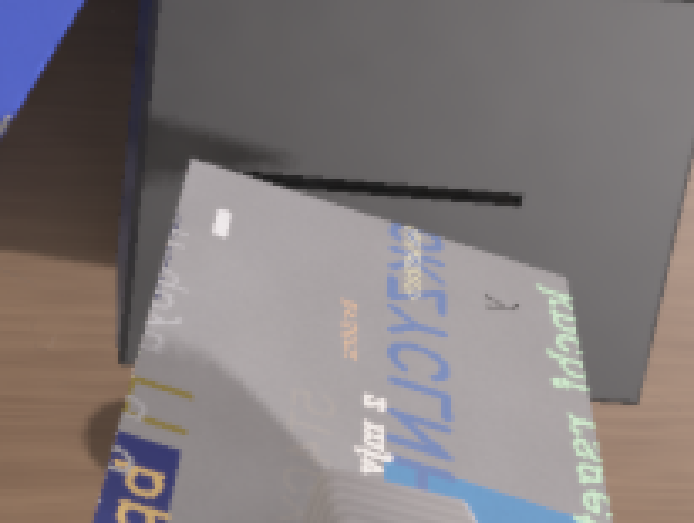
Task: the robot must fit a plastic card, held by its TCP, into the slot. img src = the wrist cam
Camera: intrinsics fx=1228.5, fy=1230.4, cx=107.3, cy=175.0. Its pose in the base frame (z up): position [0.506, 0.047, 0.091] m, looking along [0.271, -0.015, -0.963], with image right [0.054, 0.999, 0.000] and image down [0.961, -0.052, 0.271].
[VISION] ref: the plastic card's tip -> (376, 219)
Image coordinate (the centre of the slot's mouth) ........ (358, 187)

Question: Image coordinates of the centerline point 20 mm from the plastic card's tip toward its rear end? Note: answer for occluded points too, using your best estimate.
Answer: (374, 308)

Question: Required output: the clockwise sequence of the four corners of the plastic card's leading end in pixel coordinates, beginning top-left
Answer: (200, 160), (556, 273), (553, 278), (199, 166)

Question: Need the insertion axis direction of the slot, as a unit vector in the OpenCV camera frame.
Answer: [0.00, -0.27, 0.96]

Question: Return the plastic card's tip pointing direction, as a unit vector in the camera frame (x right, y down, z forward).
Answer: [0.20, -0.53, 0.83]

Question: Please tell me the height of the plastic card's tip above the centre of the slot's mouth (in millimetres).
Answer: 35.3

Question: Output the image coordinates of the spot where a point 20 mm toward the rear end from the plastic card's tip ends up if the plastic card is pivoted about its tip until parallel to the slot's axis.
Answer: (410, 269)

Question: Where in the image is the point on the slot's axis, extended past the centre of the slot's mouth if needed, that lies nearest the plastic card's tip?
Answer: (408, 258)

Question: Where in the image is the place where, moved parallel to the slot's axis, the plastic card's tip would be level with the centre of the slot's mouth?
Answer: (332, 154)

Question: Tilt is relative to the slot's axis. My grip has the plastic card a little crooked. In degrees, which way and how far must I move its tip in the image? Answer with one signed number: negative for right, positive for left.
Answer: 11.3°

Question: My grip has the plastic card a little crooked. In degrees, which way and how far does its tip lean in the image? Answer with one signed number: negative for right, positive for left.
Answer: -11.3°

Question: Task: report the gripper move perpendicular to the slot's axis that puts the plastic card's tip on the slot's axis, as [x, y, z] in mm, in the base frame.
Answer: [5.9, 4.4, 0.0]

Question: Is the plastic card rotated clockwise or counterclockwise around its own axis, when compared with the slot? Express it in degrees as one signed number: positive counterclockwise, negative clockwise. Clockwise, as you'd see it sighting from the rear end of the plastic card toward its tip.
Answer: -10.6

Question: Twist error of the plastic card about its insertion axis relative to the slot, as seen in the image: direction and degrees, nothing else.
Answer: clockwise 10.6°

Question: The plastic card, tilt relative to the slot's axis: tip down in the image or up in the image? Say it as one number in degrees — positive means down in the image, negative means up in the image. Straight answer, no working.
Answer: -16.6

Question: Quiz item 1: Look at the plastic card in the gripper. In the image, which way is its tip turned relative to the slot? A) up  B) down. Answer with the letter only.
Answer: A

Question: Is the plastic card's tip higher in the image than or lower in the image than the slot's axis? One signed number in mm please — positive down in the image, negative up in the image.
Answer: -5.7

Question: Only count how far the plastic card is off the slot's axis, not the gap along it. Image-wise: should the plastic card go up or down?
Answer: Down

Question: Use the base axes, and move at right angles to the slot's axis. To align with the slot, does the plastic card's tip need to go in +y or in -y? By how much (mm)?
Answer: 4.4 mm +y

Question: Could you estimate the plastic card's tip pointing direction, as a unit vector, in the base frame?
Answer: [-0.27, 0.21, -0.94]

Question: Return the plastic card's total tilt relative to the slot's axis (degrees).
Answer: 20.2
